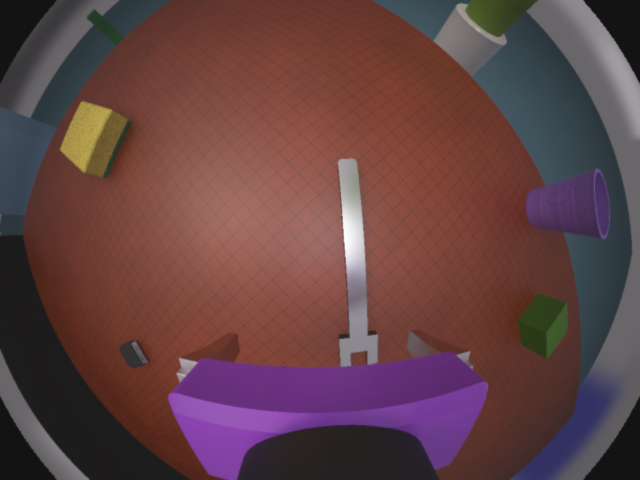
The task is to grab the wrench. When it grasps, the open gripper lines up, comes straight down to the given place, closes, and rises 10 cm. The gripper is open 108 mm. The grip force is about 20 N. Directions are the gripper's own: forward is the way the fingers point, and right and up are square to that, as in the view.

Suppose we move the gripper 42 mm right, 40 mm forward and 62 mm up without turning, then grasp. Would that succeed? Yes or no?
Yes
